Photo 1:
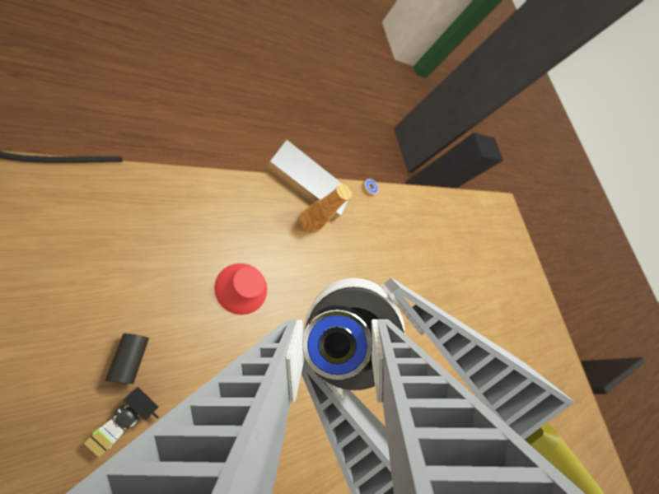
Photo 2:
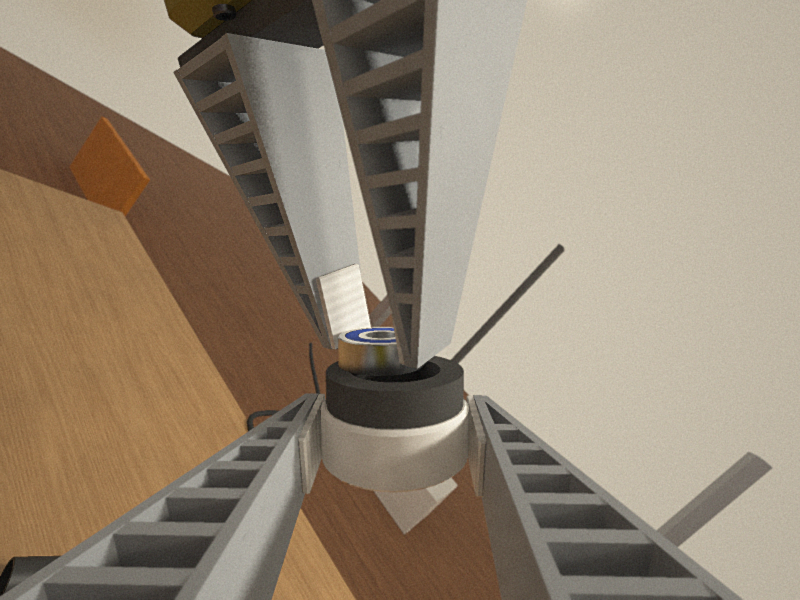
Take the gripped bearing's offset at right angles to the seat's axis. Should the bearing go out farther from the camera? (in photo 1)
Yes
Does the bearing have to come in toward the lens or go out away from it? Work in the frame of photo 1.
out
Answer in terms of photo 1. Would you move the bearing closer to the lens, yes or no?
No
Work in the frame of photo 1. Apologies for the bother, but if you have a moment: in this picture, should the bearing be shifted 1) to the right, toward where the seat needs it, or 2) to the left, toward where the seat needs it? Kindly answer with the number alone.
1
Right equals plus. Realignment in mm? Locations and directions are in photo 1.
6.0 mm
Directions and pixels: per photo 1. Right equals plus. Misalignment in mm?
-6.0 mm
